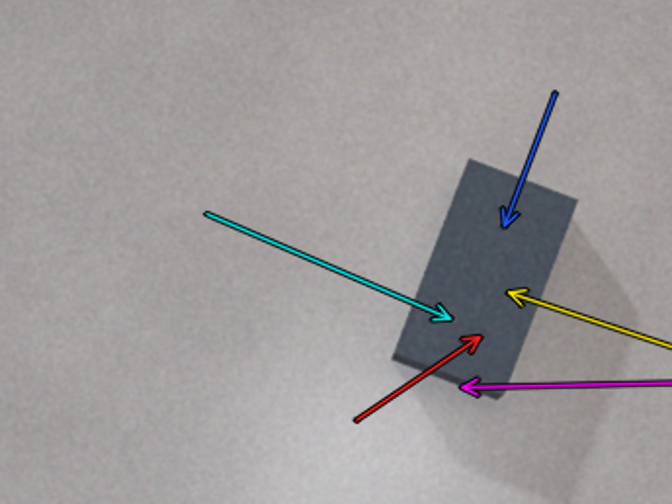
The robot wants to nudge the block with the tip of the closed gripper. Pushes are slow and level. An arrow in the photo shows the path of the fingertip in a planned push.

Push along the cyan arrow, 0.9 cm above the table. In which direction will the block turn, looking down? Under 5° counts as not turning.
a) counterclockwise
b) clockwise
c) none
a
